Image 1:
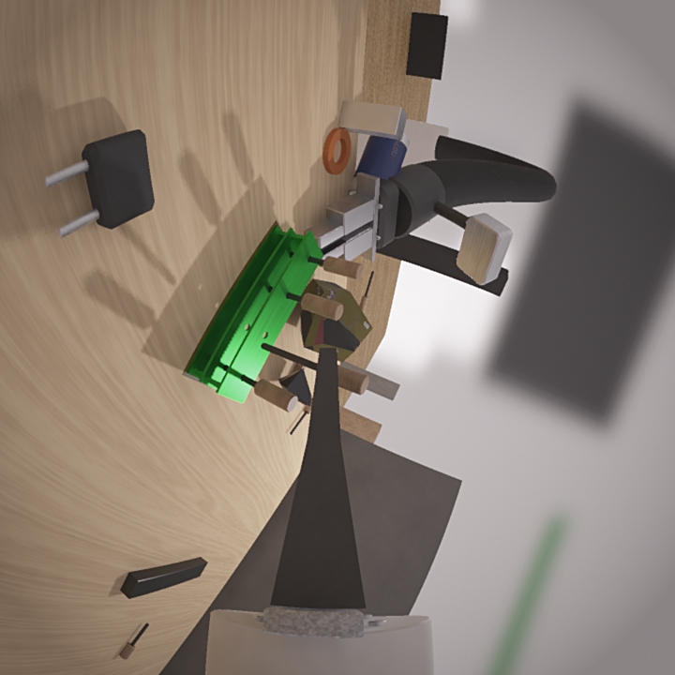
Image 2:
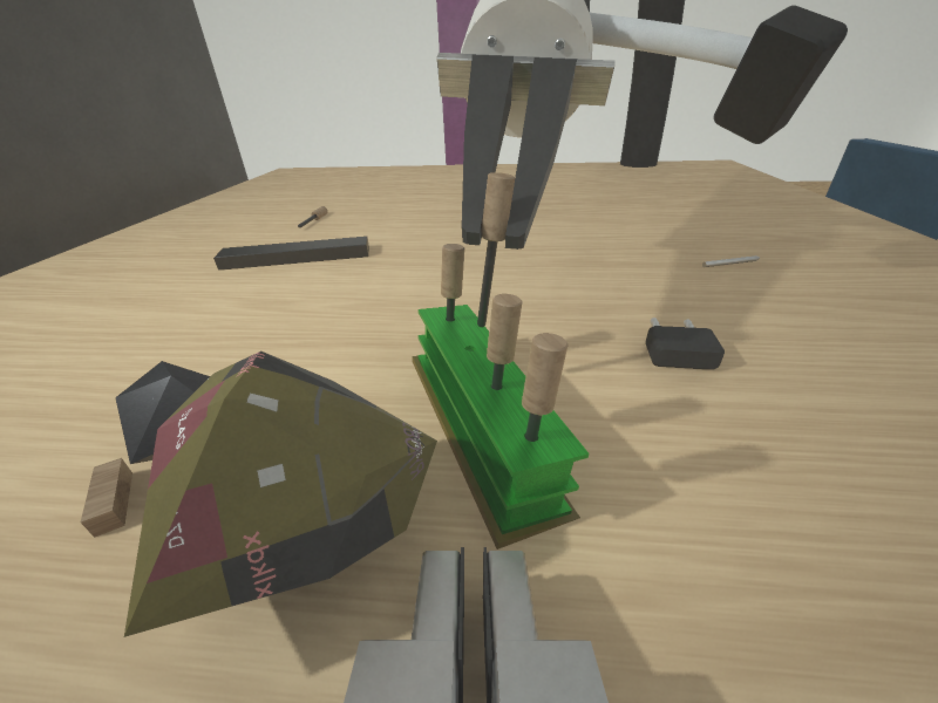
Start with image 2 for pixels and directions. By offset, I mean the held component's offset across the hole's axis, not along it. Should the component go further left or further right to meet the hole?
left
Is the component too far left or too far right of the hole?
right
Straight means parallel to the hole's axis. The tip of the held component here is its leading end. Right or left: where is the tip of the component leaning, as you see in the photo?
left
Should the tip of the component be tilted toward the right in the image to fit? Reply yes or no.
yes
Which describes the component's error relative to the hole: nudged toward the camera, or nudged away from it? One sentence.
It's nudged away from the camera.
